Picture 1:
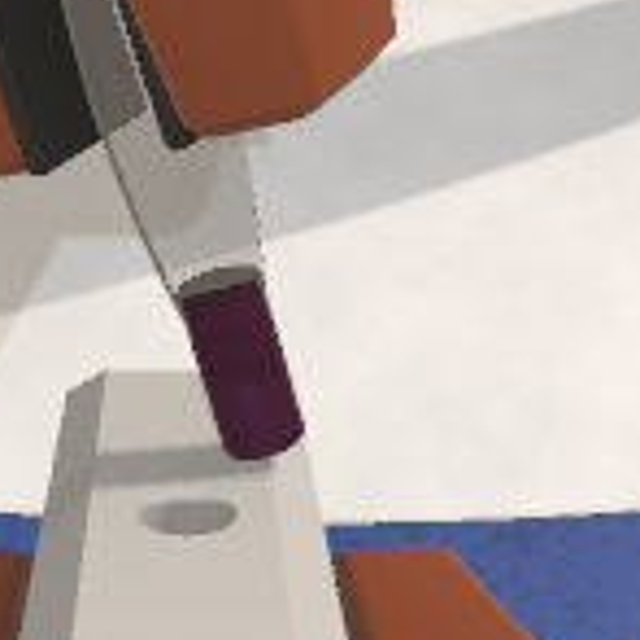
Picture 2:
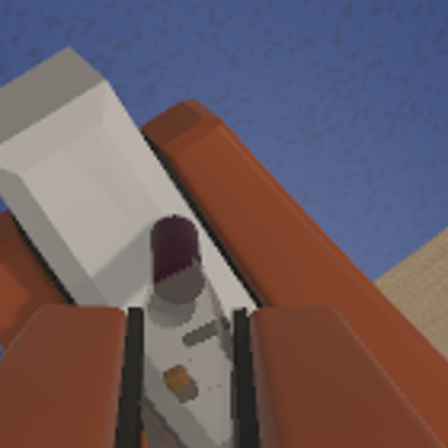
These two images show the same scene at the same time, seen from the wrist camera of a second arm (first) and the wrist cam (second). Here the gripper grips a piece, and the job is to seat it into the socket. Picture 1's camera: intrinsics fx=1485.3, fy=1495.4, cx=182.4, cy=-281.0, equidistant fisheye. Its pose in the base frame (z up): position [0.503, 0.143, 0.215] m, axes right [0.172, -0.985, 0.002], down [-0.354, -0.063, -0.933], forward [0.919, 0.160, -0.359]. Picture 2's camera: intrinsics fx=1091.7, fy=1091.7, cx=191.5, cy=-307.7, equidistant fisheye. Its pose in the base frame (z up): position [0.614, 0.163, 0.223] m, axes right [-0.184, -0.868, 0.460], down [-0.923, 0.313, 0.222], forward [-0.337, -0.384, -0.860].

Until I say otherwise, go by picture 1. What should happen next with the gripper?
Tilt the piece's tail end 16 degrees right, pivoting on its tip. Move the piece 3.2 mm left and 5.9 mm to the near side. Then guide it straight in.
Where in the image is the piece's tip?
(265, 440)
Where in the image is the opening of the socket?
(187, 513)
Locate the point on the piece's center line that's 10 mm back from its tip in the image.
(204, 238)
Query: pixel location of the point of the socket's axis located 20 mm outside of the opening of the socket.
(187, 35)
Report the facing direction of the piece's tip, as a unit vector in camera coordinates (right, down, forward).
[0.27, 0.96, -0.04]
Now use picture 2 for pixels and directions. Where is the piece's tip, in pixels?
(174, 234)
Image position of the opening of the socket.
(171, 306)
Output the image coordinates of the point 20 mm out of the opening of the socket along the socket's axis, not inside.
(254, 414)
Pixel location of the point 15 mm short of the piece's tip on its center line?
(183, 335)
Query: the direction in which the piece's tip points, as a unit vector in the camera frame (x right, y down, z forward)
[-0.06, 0.00, 1.00]
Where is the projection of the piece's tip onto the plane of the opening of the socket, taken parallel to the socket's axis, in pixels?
(171, 231)
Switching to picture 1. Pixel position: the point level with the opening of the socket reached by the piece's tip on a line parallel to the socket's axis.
(264, 455)
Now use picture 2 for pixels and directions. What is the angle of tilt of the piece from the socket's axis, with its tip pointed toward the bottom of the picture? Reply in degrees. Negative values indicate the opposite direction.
-9
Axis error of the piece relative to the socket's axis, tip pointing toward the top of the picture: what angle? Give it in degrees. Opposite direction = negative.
+9
